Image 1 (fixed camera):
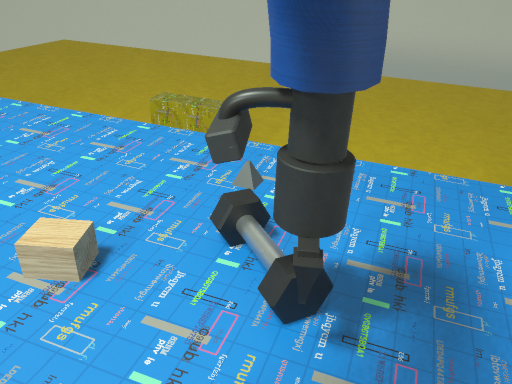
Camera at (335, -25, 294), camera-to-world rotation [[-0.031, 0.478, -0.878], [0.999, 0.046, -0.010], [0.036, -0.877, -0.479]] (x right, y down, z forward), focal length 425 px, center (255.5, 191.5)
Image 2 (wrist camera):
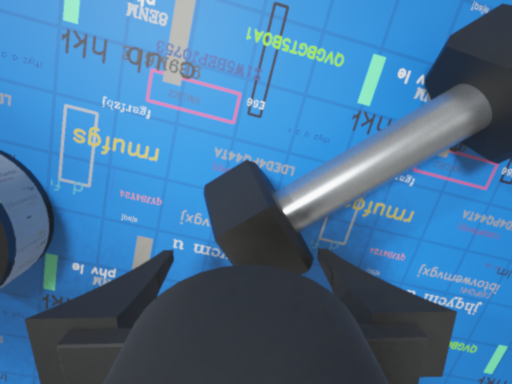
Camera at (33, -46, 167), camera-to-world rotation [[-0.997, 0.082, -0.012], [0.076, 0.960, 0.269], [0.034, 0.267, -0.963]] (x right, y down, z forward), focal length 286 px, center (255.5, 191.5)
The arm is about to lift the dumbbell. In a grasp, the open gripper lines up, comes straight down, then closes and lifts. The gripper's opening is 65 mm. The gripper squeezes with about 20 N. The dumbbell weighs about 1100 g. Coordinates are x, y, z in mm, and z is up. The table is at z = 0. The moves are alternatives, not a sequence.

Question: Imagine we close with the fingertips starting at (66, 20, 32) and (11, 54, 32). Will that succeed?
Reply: No

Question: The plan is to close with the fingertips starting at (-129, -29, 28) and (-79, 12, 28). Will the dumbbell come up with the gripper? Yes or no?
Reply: No
